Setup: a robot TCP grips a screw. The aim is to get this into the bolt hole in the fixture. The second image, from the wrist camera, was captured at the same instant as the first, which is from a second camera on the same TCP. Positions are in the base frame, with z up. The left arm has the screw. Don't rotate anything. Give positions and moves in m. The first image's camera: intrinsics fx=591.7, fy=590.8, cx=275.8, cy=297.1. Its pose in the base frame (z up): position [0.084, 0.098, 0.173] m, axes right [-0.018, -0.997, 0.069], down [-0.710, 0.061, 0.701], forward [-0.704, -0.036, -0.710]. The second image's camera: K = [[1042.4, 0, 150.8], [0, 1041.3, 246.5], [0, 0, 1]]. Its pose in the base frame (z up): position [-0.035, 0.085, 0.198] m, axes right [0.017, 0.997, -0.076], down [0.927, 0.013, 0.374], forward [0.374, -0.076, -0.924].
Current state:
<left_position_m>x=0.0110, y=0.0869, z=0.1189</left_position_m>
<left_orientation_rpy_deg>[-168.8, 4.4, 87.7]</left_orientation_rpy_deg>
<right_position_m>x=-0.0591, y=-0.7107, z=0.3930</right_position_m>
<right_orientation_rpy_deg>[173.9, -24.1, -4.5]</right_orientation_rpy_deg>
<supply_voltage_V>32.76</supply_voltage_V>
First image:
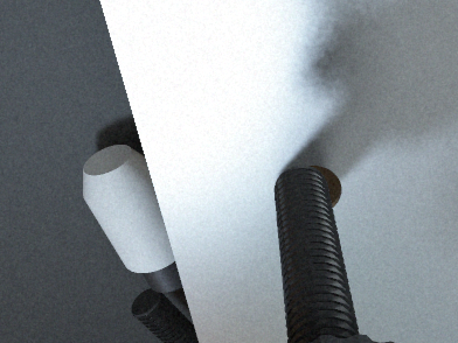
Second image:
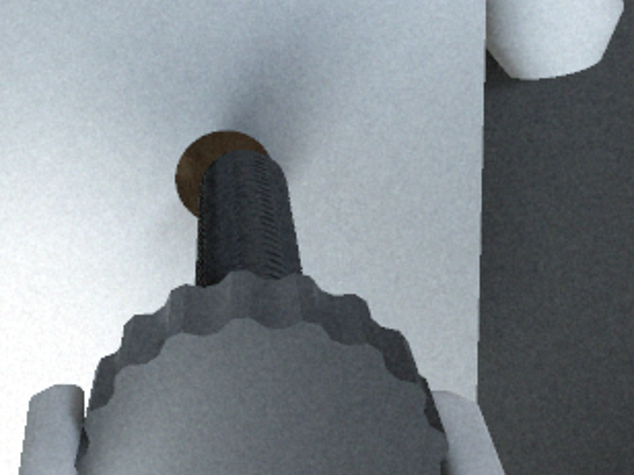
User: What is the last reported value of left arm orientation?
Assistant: [-168.8, 4.4, 87.7]
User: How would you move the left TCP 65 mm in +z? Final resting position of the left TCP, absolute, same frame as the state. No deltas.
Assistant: x=0.0110, y=0.0869, z=0.1839
